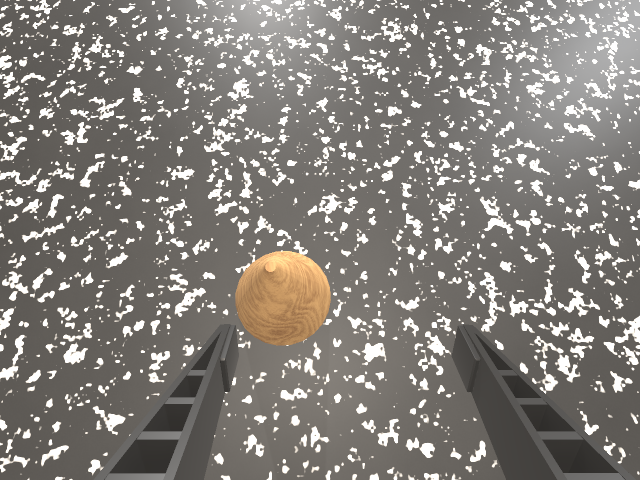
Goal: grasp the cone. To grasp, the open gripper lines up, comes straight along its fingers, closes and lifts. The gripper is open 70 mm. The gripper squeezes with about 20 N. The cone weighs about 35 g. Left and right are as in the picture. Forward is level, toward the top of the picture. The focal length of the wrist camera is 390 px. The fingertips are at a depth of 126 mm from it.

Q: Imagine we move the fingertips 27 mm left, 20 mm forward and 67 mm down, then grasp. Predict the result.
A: It slips out as the fingers close.
